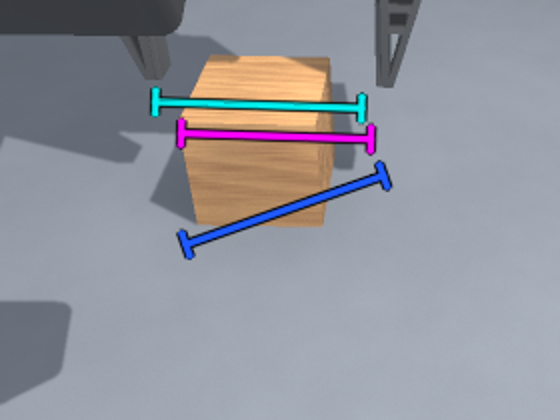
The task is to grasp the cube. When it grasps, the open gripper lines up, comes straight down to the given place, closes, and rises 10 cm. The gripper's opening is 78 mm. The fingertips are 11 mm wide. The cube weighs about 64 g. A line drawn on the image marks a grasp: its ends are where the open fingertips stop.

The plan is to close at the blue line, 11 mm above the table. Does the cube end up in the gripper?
No.
